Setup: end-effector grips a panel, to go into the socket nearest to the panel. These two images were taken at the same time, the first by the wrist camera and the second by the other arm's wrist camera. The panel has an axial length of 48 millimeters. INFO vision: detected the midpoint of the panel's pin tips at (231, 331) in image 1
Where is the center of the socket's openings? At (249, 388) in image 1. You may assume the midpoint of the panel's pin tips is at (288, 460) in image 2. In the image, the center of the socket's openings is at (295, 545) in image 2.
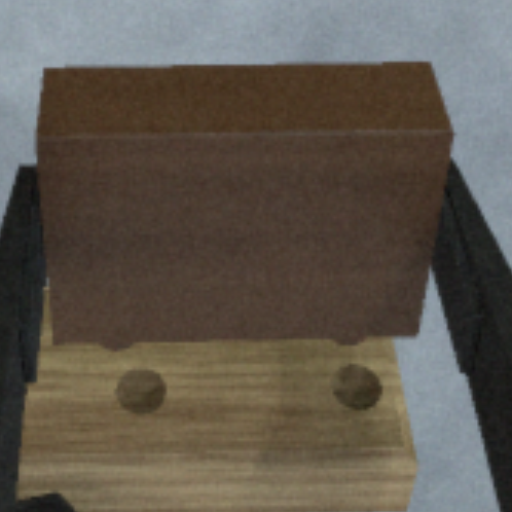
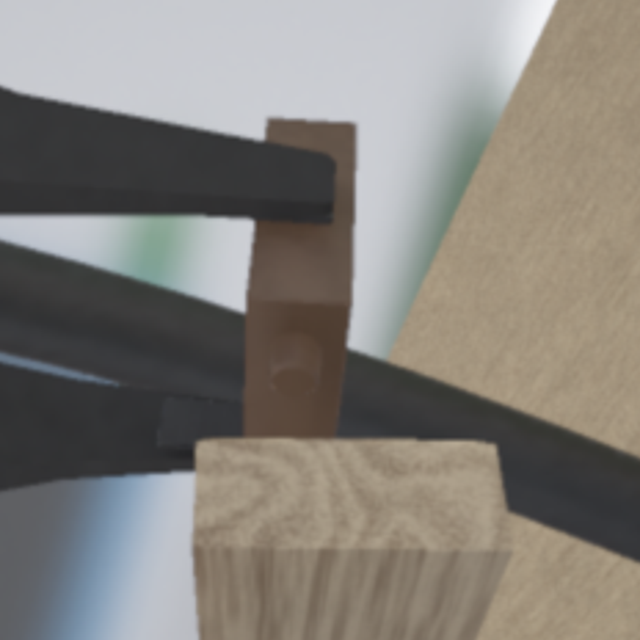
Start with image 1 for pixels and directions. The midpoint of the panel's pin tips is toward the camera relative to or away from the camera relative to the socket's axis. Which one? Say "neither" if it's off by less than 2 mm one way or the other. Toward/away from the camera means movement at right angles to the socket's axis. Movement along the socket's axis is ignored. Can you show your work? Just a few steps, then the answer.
Image 1: leading end at (231, 331), socket at (249, 388)
Image 2: leading end at (288, 460), socket at (295, 545)
Let g be the gap along the axis, d the offset away from image 1's camera, and s the offset to the right in image 1
s ≈ -3.4 mm
In image 1 it looks 7.9 mm out along the axis: 0.52 g + 0.85 d + 0.01 s = 7.9
In image 2 it looks 12.7 mm out along the axis: 0.85 g + 0.04 d + 0.52 s = 12.7
Solving: g = 17.1 mm, d = -1.1 mm
Answer: neither
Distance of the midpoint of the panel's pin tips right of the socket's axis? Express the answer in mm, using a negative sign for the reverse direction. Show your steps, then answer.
Leading end at (231, 331), socket at (249, 388)
Gap along the axis ≈ 17.0 mm
Pushed straight in, it lands at (228, 392)
Its miss has a component of 20.9 px left
Scale that way ≈ 6.09 px/mm
Offset = 20.9 / 6.09 = 3.4 mm
Answer: -3.4
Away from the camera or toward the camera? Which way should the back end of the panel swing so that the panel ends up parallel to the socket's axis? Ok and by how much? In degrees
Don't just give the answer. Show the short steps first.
If it were straight, the panel would be seen about 34° from end-on
It's seen about 38° from end-on
Its back end leans 38 - 34 = 4° away from the camera, so its leading end points toward the camera
Answer: Toward, 4 degrees
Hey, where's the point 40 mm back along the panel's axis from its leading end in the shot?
(240, 139)
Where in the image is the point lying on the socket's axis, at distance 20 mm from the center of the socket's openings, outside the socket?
(255, 316)
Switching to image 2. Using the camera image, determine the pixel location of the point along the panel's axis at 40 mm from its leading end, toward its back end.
(301, 278)
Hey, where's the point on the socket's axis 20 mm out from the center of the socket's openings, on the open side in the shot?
(293, 430)
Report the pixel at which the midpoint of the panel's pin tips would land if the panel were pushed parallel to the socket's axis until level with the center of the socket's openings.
(290, 558)
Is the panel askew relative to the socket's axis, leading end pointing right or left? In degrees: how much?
Left, 4 degrees
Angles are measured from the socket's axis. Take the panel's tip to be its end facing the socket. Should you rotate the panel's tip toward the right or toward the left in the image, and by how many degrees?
Toward the right, 4°
